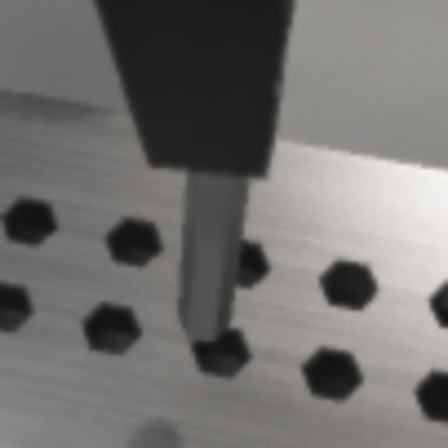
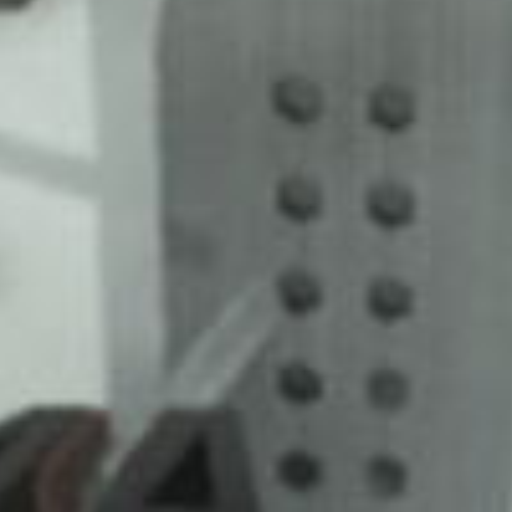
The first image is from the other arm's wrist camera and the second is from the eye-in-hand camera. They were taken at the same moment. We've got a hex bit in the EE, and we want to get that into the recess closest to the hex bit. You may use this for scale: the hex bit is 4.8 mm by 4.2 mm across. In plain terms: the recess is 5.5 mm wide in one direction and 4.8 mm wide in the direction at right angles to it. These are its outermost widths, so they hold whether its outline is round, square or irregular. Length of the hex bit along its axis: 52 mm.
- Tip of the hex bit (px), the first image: (204, 320)

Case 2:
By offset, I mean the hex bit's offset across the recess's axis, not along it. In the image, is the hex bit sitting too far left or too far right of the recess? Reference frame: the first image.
Left
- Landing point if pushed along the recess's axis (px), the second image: (279, 277)
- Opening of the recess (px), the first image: (221, 351)

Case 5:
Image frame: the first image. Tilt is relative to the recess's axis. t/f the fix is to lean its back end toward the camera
false
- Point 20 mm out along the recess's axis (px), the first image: (235, 243)

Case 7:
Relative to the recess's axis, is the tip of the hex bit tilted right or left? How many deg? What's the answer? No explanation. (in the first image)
0 degrees
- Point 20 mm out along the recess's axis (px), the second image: (260, 355)
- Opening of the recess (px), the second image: (297, 293)
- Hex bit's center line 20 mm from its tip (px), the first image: (214, 211)
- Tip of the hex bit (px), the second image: (262, 303)
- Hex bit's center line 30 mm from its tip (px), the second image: (179, 405)
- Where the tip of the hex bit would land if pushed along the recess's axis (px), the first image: (199, 365)

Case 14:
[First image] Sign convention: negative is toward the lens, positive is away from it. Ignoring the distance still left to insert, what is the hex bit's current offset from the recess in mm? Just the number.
-1.8

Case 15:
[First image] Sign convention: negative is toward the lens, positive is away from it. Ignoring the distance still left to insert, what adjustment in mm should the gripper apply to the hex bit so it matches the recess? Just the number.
1.8
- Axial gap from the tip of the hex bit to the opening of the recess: 9.2 mm
